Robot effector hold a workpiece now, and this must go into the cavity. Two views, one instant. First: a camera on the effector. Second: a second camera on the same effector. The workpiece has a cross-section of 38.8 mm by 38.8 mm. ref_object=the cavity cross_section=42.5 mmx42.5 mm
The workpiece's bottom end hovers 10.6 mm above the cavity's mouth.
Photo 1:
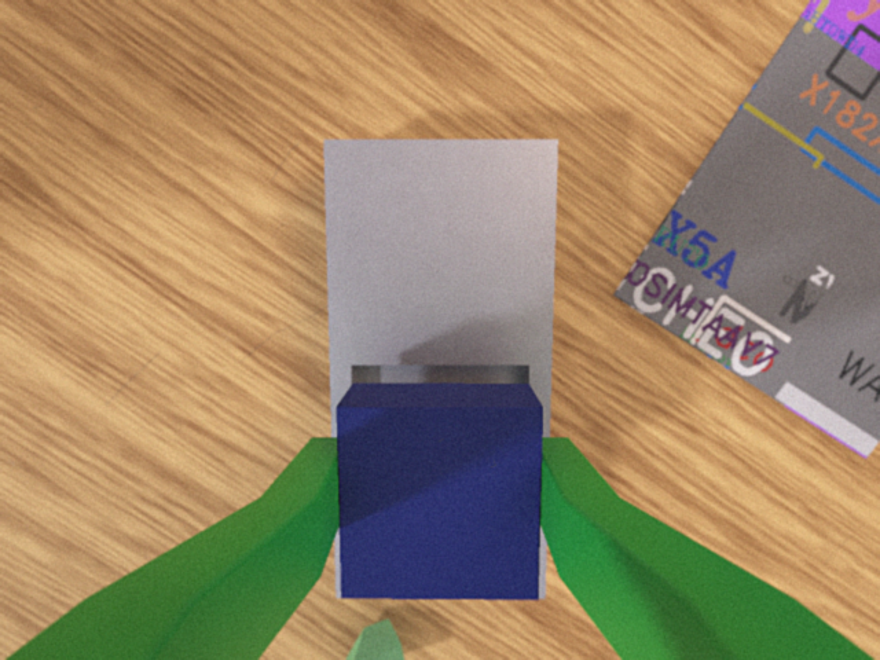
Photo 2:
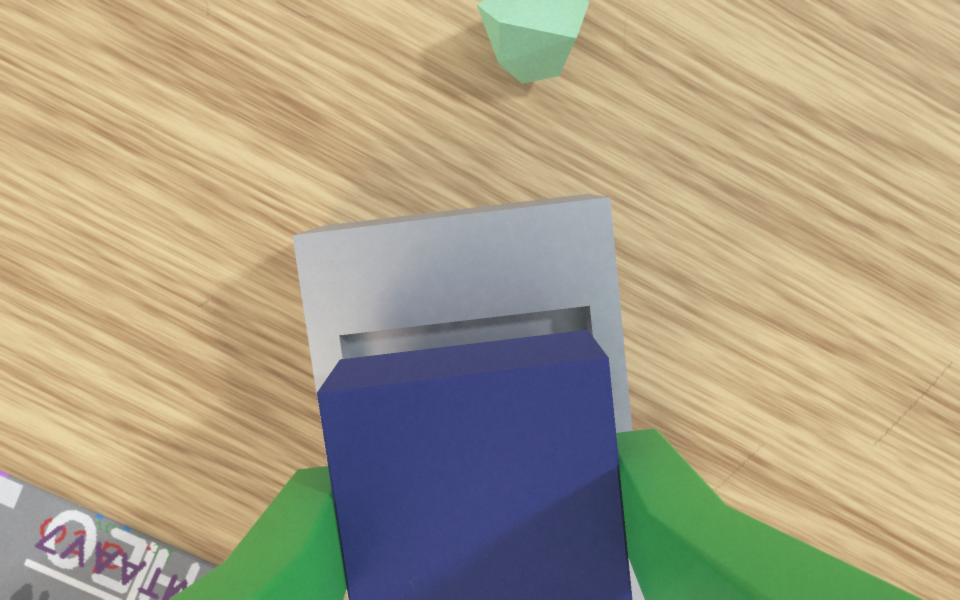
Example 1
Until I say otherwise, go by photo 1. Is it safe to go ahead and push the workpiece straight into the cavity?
Yes. It's lined up and straight, so guide it straight in.
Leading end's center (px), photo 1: (440, 467)
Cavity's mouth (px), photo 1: (440, 450)
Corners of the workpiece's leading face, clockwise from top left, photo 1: (353, 382), (528, 383), (525, 548), (356, 547)
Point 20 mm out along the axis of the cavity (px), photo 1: (440, 483)
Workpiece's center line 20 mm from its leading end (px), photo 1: (439, 505)
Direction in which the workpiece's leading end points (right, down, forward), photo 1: [0.01, -0.14, 0.99]
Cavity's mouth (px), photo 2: (479, 441)
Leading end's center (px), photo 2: (478, 462)
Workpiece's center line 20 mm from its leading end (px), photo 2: (480, 513)
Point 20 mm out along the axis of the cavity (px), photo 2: (479, 484)
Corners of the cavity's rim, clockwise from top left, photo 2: (339, 335), (589, 305), (613, 543), (373, 570)
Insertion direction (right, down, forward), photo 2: [0.00, -0.15, 0.99]
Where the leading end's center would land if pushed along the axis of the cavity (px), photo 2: (478, 441)
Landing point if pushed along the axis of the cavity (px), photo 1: (440, 450)
